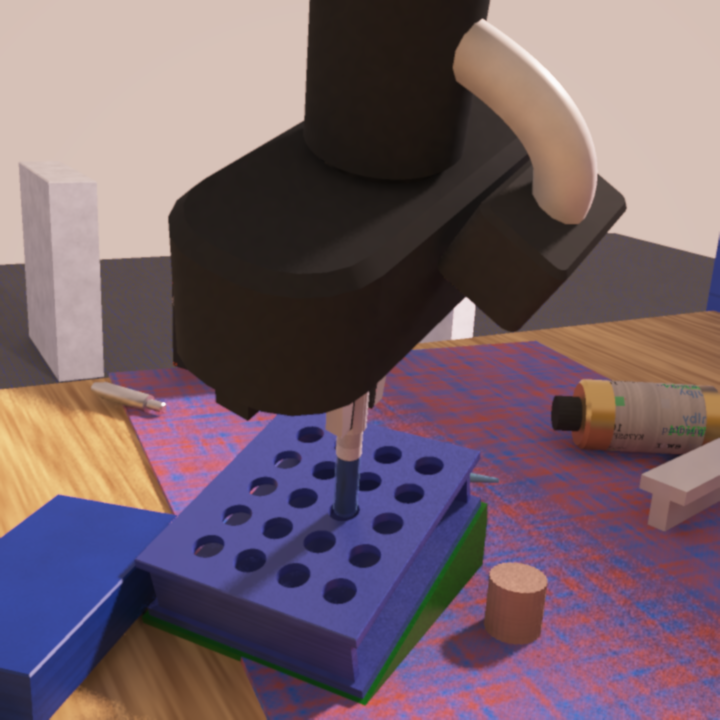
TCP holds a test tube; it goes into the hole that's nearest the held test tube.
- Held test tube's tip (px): (344,510)
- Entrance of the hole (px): (344,510)
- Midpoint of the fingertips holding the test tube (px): (354,415)
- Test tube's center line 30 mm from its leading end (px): (349,440)
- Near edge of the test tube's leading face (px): (345,517)
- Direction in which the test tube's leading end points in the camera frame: [-0.05, 0.83, 0.55]
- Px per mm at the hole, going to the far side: 1.9
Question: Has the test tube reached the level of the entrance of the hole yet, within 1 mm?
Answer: Yes
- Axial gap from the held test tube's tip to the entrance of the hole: 1 mm
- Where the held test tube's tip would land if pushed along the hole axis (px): (345,511)
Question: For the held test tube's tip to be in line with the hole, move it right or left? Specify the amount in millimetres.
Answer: 0 mm
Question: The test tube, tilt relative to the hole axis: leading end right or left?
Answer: Left
